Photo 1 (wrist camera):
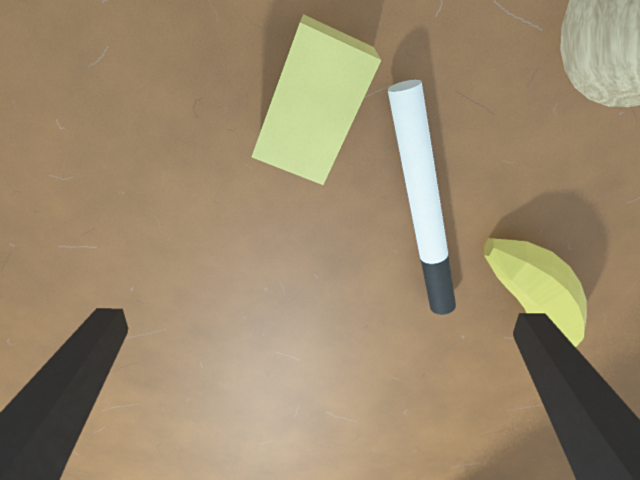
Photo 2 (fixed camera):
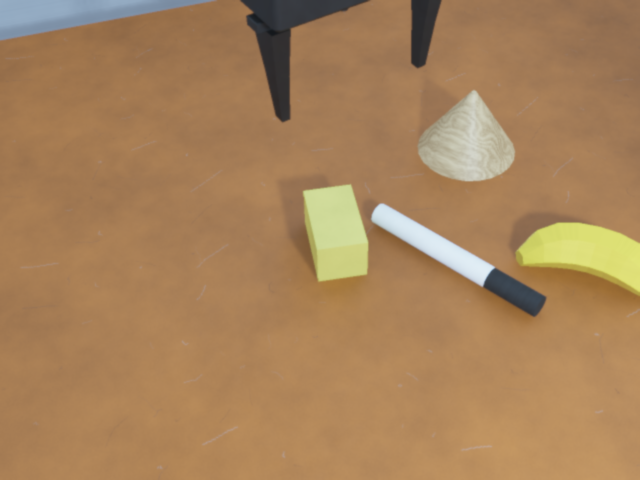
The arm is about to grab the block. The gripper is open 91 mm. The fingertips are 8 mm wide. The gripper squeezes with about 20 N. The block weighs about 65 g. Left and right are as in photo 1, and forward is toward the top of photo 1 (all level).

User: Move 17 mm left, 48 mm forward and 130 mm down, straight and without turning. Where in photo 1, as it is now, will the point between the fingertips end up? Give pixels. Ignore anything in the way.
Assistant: (283, 25)

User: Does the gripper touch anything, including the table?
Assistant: No

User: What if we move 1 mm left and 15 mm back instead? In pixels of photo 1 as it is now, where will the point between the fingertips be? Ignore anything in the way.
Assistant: (314, 364)

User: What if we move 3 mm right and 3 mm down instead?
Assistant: (335, 312)
